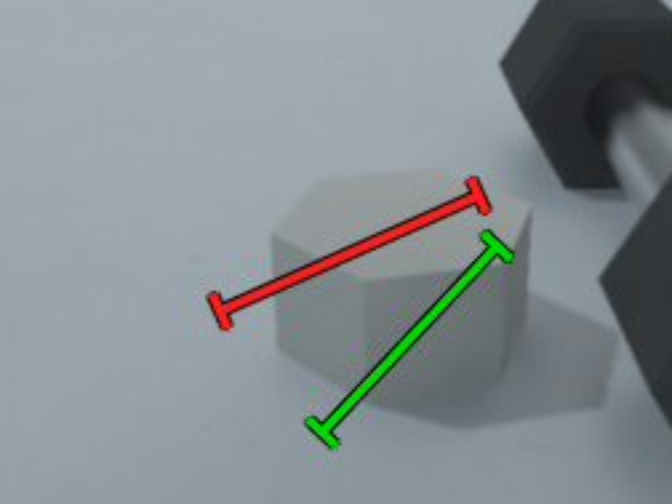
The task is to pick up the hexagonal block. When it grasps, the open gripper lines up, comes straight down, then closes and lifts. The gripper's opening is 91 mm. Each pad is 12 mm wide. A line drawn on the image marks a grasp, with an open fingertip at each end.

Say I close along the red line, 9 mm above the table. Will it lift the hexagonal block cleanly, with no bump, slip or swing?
No.
